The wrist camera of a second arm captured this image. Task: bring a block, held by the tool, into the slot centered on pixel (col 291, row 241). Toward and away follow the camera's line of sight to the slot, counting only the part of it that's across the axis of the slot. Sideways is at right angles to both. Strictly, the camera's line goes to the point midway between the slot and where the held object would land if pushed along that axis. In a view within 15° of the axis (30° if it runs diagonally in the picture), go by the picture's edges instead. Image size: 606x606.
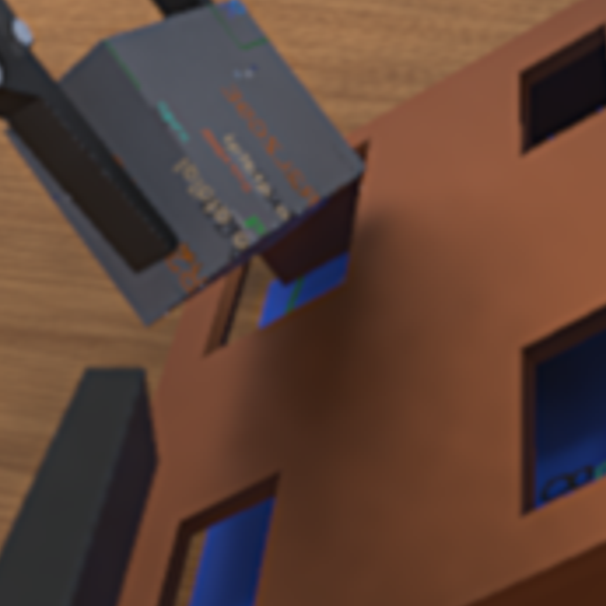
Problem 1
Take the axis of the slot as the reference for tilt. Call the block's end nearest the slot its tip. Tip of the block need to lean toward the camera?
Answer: No
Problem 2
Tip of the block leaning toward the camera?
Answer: Yes
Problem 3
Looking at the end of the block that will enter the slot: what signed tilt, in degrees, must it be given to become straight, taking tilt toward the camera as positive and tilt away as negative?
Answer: -22°
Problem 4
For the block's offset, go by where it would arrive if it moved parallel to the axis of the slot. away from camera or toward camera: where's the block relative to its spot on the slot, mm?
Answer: toward camera, 29.4 mm
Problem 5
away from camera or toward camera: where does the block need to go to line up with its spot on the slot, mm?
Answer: away from camera, 29.4 mm
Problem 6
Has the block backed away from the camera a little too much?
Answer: No
